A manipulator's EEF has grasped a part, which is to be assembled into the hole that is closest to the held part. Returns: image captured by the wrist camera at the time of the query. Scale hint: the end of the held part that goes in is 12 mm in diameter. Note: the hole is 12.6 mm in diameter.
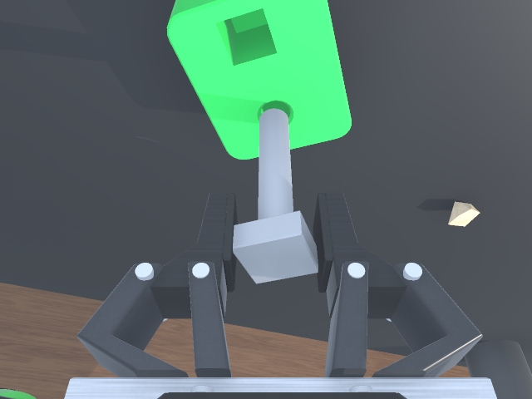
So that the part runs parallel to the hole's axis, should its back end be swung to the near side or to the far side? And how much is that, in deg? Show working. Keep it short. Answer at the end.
Tip at (273, 118)
50 mm back along its center line: (275, 211)
If it were straight, that would be at (275, 211)
The difference has a component of 0.0 px to the near side
At about 1.89 px/mm, that's 0.0 / 1.89 = 0.0 mm
Its back end leans asin(0.0 / 50) = 0° that way
=> 0°
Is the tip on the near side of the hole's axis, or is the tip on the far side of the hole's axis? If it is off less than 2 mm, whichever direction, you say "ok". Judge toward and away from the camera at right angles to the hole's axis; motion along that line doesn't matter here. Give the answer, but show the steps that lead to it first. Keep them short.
Tip at (273, 118), hole at (275, 115)
Gap along the axis ≈ 2.9 mm
Pushed straight in, it lands at (273, 114)
Its miss has a component of 0.8 px to the near side
Scale that way ≈ 1.92 px/mm
Offset = 0.8 / 1.92 = 0.4 mm
=> ok
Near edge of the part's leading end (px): (273, 109)
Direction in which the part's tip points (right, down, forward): [0.00, -0.75, 0.66]
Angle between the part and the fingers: 0°
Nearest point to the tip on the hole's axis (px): (275, 119)
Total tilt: 0°
